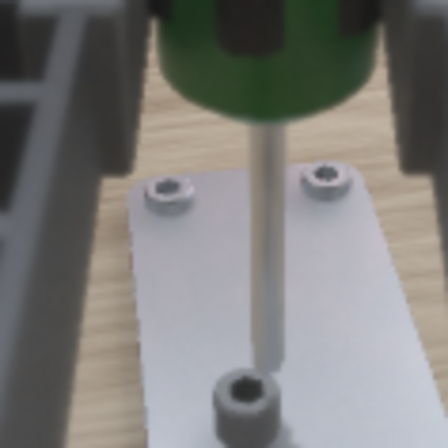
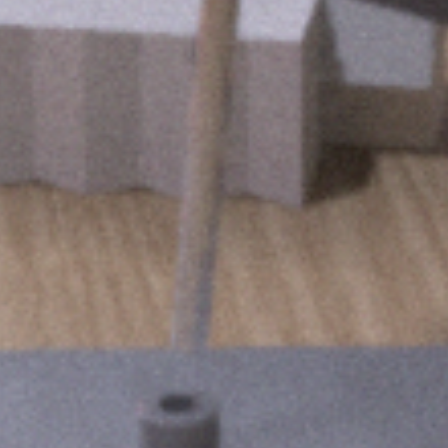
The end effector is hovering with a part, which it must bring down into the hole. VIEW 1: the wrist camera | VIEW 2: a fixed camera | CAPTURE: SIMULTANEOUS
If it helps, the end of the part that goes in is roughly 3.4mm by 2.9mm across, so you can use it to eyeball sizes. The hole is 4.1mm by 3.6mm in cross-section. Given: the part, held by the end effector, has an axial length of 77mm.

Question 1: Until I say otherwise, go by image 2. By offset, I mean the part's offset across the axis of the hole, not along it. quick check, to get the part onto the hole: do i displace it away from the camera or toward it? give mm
toward the camera, 2 mm
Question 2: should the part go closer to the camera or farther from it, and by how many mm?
closer to the camera, 2 mm
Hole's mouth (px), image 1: [246, 390]
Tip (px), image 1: [267, 363]
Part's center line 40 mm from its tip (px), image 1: [267, 47]
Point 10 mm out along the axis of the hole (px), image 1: [246, 316]
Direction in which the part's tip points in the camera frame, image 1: [0.00, 0.84, 0.54]
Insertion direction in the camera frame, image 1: [0.00, 0.89, 0.46]
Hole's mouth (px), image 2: [179, 404]
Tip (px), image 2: [189, 348]
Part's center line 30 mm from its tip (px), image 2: [218, 25]
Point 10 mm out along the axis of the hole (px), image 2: [178, 298]
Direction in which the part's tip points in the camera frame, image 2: [-0.06, 0.95, 0.30]
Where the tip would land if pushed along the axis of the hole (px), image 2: [189, 393]
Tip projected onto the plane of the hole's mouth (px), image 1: [267, 394]
